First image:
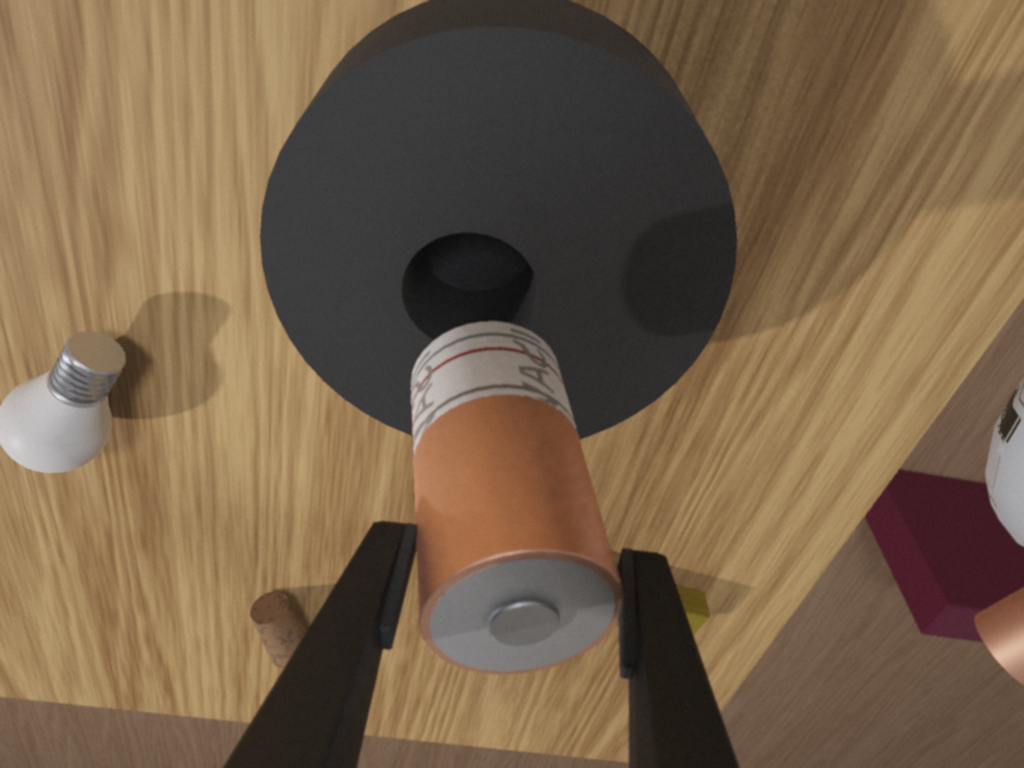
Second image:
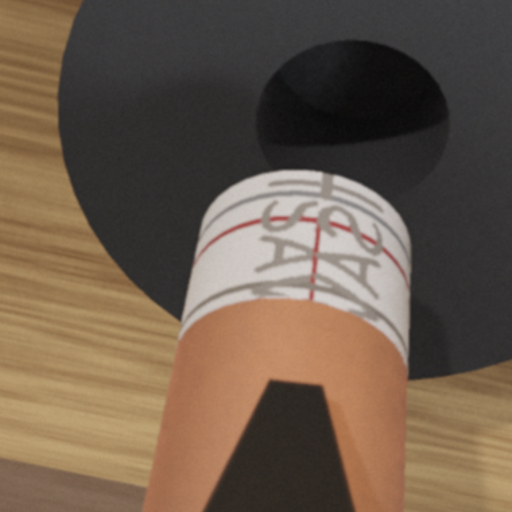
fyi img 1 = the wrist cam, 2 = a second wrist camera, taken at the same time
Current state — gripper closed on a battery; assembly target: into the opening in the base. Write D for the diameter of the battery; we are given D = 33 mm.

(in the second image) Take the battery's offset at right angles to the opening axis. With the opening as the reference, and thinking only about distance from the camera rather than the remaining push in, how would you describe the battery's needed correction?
Closer to the camera

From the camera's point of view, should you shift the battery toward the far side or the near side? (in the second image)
The near side

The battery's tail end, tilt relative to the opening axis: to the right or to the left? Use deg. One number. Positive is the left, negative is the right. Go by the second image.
0

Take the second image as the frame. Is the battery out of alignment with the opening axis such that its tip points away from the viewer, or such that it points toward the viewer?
toward

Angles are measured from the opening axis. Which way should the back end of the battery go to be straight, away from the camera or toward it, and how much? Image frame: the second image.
Toward the camera, 7 degrees.

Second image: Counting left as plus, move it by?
-6 mm

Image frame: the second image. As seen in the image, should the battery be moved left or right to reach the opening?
Right
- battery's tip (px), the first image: (485, 382)
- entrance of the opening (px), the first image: (469, 294)
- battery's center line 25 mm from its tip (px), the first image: (498, 461)
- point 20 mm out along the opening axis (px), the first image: (465, 341)
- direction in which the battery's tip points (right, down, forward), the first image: [-0.13, -0.62, 0.78]
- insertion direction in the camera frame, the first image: [0.00, -0.62, 0.79]
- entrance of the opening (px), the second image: (351, 128)
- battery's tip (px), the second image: (304, 246)
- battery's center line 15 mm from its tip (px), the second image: (296, 320)
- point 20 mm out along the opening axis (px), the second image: (346, 197)
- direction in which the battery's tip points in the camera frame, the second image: [0.10, -0.76, 0.64]
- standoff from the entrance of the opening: 27 mm
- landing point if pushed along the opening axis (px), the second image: (316, 148)
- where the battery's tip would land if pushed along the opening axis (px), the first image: (489, 315)

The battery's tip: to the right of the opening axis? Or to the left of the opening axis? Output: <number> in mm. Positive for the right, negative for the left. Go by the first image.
5

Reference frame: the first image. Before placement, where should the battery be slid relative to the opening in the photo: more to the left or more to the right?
It should be slid more to the left.
